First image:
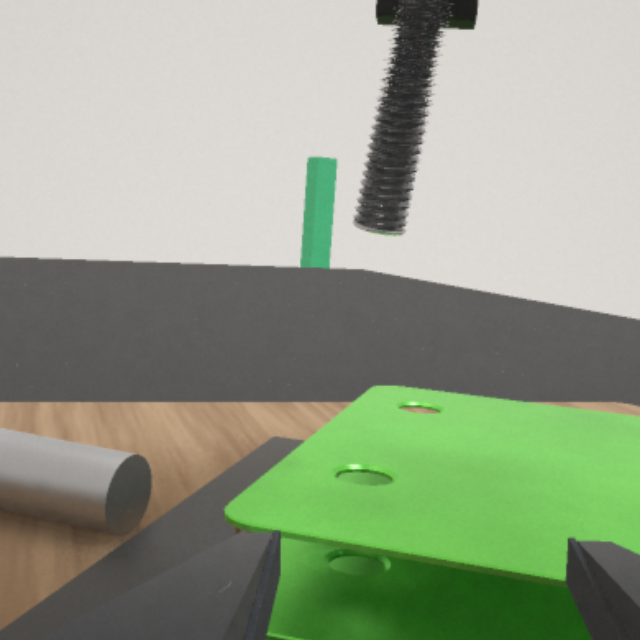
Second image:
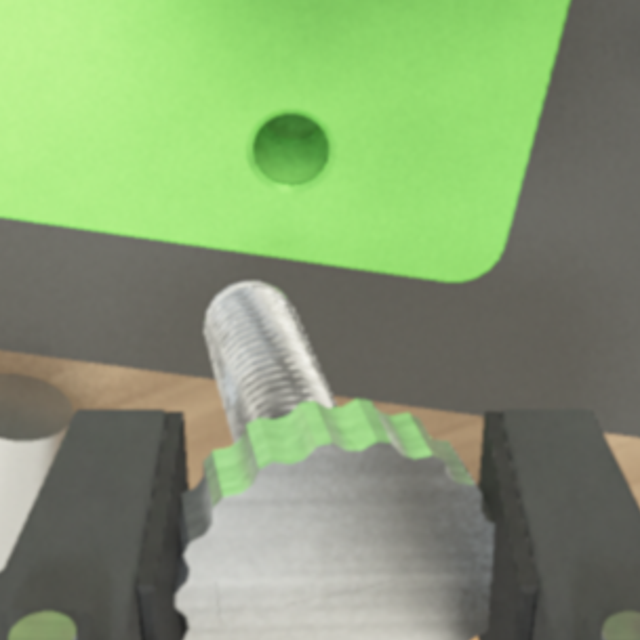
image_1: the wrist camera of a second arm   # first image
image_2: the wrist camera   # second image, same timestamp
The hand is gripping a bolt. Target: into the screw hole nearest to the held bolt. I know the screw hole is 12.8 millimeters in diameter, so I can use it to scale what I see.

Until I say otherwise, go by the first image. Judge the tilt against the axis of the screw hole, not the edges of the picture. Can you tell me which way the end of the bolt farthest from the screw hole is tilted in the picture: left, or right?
Right
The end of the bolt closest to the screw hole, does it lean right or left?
It leans left.
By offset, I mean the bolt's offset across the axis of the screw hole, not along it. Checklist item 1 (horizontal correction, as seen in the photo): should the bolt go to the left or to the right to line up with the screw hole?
Right
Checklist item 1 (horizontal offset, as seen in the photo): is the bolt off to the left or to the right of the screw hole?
Left
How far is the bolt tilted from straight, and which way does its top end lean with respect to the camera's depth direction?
11 degrees, top end toward the camera
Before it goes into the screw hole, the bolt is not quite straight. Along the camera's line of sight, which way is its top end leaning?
Toward the camera
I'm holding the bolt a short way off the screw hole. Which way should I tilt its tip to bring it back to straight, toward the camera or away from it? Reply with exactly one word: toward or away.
toward
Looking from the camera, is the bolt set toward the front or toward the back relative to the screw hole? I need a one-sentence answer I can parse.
It is set toward the back.
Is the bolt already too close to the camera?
No
